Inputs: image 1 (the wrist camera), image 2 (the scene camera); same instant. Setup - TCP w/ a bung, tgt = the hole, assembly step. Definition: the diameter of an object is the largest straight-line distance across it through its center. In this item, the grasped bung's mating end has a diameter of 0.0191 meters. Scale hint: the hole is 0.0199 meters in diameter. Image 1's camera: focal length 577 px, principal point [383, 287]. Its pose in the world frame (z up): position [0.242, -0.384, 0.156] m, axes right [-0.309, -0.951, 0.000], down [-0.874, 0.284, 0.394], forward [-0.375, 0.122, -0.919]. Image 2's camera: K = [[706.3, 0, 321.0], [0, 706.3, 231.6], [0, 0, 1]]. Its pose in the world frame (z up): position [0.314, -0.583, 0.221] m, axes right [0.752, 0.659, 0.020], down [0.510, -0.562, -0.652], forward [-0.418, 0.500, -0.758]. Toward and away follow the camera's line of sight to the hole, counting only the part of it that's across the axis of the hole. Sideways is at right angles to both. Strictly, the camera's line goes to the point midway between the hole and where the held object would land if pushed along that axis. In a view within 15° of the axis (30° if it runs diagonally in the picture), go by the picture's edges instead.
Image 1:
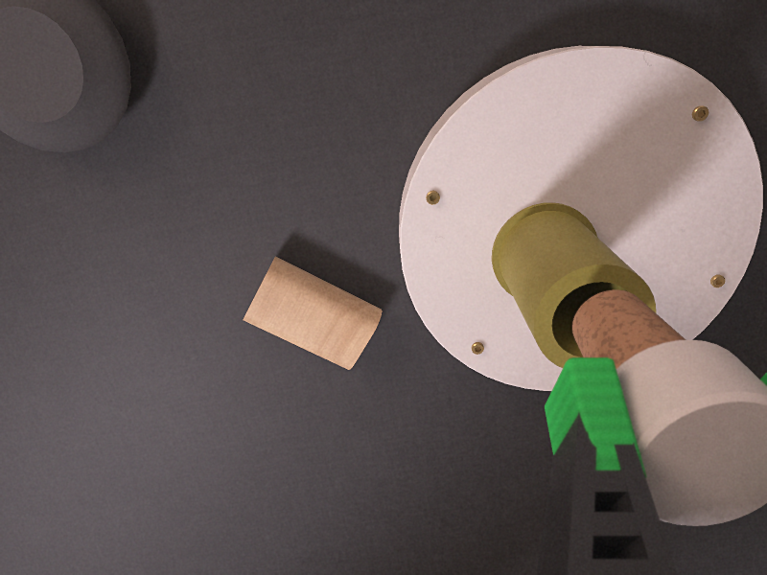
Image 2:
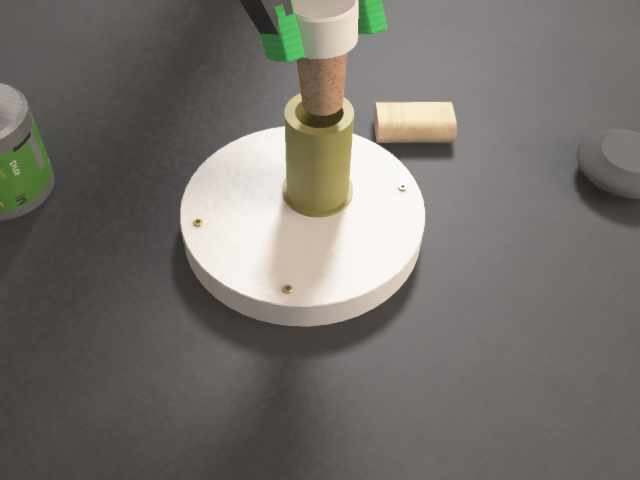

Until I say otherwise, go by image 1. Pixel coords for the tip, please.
[609, 322]

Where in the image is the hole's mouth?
[594, 321]

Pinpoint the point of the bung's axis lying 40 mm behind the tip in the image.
[701, 447]

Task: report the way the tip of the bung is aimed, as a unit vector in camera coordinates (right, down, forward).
[-0.02, -0.44, 0.90]

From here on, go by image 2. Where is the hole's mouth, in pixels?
[319, 112]

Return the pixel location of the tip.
[322, 102]

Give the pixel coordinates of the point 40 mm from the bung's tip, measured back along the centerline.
[320, 11]

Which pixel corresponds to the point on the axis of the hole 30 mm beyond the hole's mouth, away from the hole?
[320, 49]

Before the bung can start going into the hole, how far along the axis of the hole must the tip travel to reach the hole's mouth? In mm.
7.0 mm

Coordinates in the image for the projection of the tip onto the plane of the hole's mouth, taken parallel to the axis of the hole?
[322, 116]

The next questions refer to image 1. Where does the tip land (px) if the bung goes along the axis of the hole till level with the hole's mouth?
[598, 309]

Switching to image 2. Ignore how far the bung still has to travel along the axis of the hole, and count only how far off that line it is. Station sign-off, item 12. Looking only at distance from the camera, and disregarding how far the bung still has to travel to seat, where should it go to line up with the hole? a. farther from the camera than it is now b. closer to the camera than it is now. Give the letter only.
a

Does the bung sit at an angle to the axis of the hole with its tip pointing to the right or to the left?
right

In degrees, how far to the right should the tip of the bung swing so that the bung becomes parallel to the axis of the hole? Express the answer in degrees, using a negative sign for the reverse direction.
-2

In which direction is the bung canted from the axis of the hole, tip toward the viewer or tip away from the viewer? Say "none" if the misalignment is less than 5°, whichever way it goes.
none

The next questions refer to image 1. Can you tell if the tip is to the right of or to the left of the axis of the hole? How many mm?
right, 2.3 mm

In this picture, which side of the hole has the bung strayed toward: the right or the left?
It has strayed toward the right.
